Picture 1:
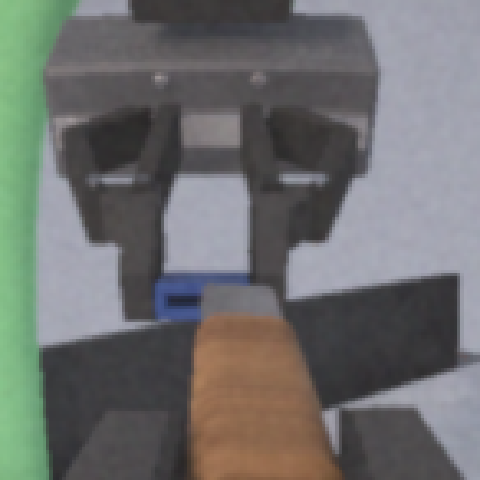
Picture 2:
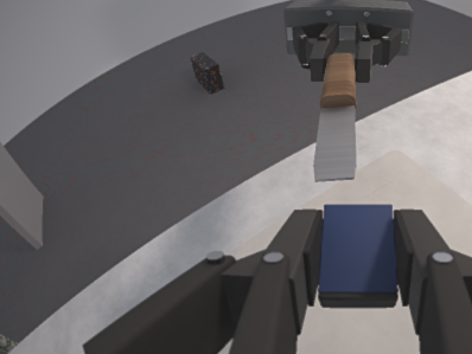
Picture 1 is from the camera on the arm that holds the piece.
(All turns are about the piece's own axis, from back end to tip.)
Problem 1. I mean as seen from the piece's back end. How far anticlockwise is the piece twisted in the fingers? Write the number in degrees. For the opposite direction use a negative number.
-5
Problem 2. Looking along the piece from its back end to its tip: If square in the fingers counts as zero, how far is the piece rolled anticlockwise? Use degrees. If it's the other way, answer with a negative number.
-5
